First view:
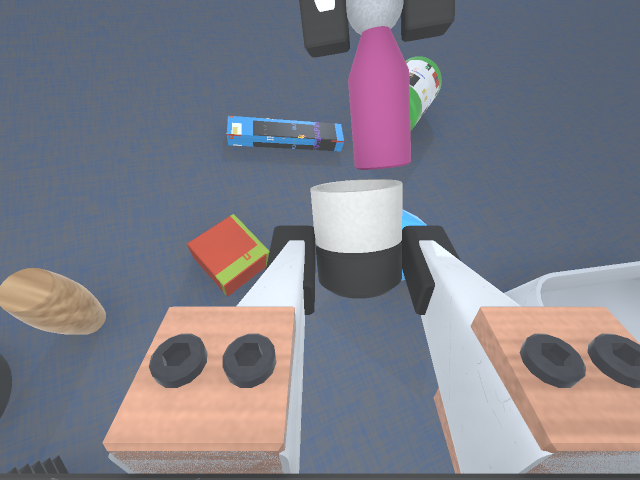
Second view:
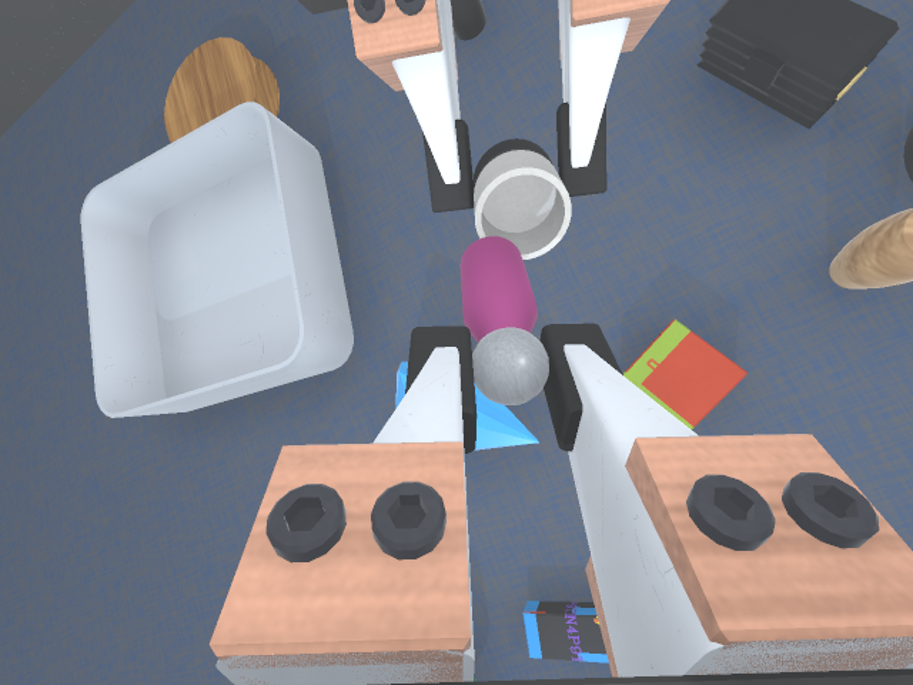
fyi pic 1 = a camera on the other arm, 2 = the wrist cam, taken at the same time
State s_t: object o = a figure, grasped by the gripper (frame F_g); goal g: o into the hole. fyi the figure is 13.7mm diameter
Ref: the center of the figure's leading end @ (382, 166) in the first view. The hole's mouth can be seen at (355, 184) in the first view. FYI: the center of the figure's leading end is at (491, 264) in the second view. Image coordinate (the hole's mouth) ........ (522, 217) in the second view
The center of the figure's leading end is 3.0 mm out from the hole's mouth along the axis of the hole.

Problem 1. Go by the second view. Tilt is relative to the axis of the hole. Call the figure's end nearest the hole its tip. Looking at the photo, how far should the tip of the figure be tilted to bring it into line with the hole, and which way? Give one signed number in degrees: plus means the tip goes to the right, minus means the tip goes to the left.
2°
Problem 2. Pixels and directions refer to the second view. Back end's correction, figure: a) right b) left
b
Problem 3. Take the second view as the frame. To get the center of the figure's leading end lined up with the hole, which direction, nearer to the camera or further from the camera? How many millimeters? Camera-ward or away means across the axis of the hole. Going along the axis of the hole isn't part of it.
Nearer, 7.9 mm
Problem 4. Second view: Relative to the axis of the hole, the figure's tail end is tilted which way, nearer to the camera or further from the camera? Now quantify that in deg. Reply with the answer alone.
0°
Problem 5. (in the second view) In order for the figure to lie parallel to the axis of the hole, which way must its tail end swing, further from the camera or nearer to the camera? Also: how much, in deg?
0°
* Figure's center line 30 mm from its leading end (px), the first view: (375, 25)
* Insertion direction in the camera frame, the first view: [0.08, 0.95, 0.30]
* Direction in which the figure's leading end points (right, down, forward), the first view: [0.12, 0.95, 0.30]
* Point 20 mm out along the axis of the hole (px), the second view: (535, 262)
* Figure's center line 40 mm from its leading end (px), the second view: (514, 392)
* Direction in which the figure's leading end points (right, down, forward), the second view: [-0.02, -0.61, 0.79]
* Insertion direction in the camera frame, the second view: [0.01, -0.63, 0.78]
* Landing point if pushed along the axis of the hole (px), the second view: (490, 257)
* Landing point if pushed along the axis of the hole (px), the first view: (382, 178)
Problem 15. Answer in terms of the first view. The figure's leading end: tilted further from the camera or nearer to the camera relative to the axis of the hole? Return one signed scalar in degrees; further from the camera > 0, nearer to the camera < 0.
1
